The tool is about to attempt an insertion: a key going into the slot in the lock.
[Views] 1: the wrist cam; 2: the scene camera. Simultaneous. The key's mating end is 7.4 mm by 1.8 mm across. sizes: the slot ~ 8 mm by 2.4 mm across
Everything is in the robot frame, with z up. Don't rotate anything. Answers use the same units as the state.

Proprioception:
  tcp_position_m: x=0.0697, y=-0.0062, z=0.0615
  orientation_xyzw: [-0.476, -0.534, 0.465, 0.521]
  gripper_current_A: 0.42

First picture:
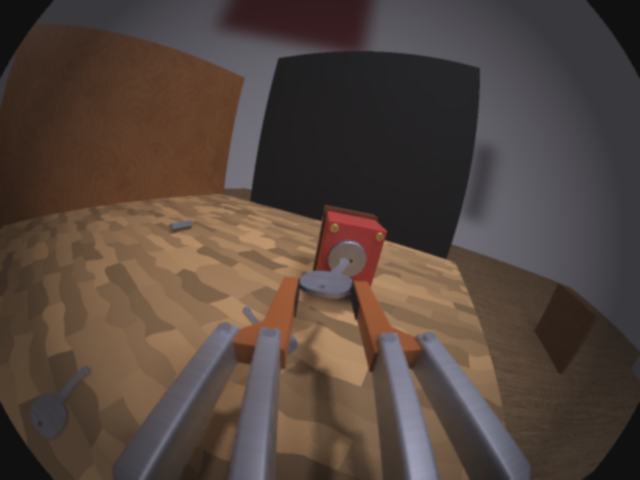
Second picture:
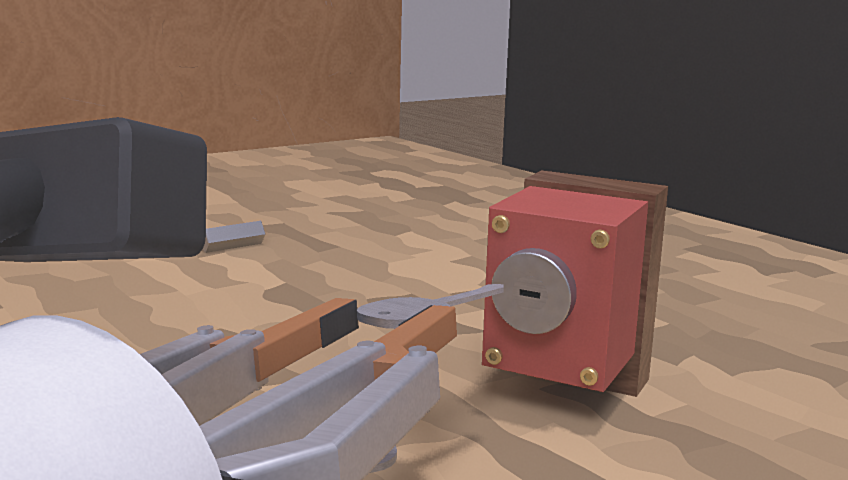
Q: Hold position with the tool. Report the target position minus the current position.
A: x=0.0000, y=0.0000, z=0.0000

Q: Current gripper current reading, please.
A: 0.42 A
